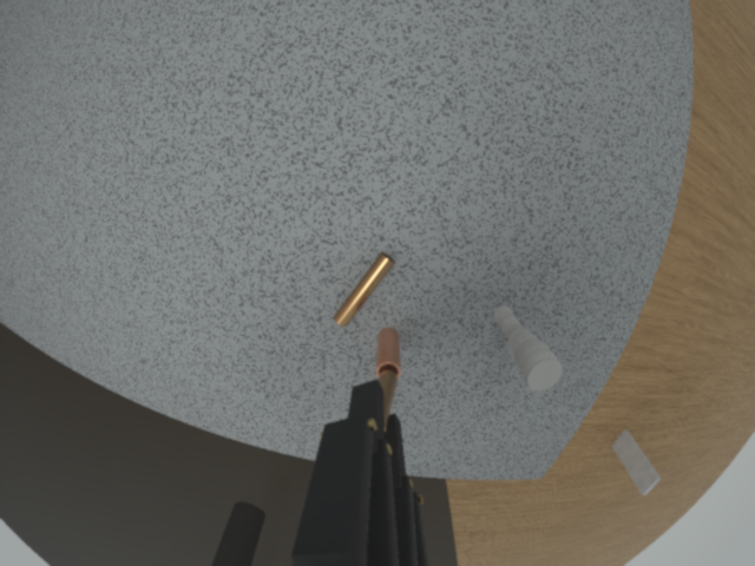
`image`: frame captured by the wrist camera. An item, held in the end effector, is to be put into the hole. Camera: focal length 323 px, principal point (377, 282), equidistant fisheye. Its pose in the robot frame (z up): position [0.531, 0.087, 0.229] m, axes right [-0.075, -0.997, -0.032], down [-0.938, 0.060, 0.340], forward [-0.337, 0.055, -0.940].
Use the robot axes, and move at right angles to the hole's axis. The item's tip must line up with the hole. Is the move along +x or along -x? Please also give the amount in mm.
-x, 1 mm
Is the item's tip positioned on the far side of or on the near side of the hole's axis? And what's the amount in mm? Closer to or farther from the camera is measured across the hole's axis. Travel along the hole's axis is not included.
Near side, 1 mm
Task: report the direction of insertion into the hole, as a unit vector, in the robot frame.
[0.00, 0.00, -1.00]
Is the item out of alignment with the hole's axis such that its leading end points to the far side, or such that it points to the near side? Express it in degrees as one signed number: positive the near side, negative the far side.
-15
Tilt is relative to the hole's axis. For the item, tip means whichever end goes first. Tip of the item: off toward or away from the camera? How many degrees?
Away, 15°
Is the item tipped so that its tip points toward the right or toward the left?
Its tip points toward the right.
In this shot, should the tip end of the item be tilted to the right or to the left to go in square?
It should be tilted to the left.
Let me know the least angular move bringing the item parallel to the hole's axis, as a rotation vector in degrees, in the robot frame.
[6, -15, 0]
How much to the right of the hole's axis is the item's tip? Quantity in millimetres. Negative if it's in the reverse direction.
0
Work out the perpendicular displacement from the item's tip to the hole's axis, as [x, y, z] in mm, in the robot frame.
[-0.8, 0.1, 0.0]
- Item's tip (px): (388, 379)
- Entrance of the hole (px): (388, 372)
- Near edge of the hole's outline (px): (388, 364)
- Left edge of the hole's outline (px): (378, 372)
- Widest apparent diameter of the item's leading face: 20 px
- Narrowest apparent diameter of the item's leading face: 18 px
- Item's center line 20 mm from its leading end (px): (384, 391)
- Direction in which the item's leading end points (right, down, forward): [0.15, -0.09, 0.98]
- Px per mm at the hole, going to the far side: 1.2
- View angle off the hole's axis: 36°
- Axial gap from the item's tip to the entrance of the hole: 9 mm
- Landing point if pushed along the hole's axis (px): (388, 371)
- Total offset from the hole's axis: 1 mm
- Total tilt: 16°
